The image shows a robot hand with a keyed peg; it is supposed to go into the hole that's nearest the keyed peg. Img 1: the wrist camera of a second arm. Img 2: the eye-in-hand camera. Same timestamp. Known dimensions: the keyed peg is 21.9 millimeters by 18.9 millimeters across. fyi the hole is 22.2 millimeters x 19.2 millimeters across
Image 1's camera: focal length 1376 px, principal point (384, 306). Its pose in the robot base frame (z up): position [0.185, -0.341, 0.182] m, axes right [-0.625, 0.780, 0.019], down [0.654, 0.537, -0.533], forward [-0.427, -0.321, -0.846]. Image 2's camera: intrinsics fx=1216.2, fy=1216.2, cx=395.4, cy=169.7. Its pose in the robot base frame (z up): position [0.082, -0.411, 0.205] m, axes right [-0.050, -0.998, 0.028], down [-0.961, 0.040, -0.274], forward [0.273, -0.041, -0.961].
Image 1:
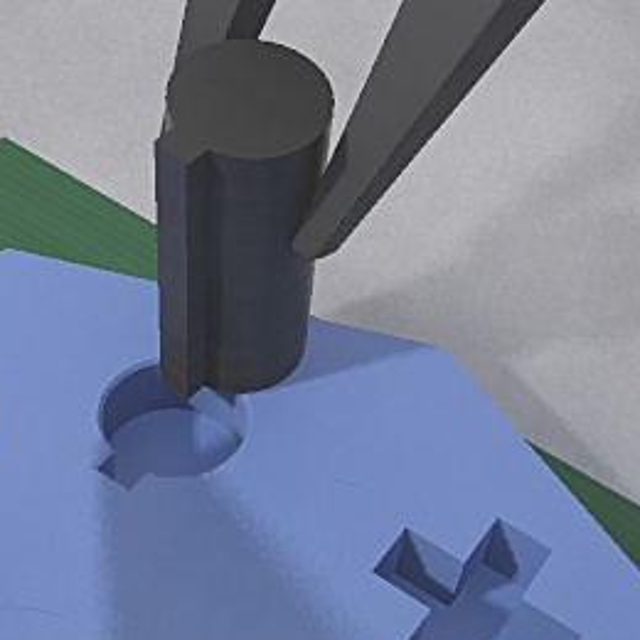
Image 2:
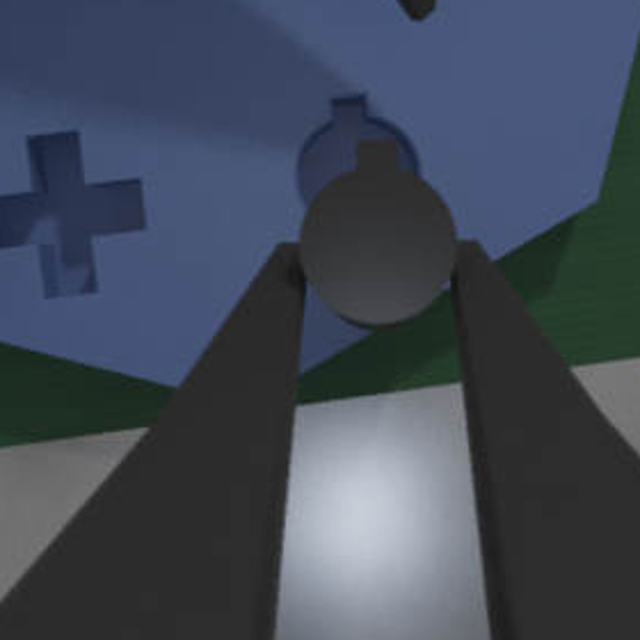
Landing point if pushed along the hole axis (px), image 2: (378, 270)
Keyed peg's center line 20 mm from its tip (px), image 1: (243, 245)
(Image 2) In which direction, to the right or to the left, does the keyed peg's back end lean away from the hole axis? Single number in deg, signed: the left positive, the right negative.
3
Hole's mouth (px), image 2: (358, 175)
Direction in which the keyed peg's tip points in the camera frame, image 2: [-0.01, 0.15, 0.99]
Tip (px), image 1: (238, 336)
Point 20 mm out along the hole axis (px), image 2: (362, 168)
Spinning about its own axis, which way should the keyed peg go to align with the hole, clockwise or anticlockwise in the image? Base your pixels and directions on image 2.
It should go anticlockwise.
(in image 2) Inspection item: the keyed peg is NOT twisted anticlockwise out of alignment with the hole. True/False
True
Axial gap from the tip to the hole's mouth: 1.4 mm
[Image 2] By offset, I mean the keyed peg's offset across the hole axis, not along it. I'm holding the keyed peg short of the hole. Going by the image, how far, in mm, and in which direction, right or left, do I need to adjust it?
3.1 mm, left
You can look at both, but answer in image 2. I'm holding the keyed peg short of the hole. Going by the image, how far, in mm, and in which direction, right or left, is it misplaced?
3.1 mm, right
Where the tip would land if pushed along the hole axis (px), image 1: (238, 343)
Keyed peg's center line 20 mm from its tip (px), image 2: (378, 261)
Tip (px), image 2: (378, 271)
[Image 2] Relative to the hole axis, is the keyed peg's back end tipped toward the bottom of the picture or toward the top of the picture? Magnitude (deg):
Up, 5 degrees
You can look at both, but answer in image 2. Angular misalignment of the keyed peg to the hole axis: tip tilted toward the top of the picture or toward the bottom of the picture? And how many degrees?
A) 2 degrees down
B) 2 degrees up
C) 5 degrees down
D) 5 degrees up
C
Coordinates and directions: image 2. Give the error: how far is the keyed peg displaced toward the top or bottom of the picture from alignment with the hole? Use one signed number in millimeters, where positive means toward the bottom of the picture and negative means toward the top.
+15.0 mm
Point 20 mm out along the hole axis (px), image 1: (180, 313)
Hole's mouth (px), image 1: (175, 414)
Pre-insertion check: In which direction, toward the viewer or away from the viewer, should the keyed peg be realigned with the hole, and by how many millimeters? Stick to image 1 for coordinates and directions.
Toward the viewer, 13.2 mm
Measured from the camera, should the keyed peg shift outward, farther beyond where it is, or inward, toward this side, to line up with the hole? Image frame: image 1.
Inward
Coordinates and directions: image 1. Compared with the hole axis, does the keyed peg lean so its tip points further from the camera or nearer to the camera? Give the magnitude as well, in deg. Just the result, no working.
Further, 6 degrees
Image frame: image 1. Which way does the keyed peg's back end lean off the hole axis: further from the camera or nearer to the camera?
Nearer
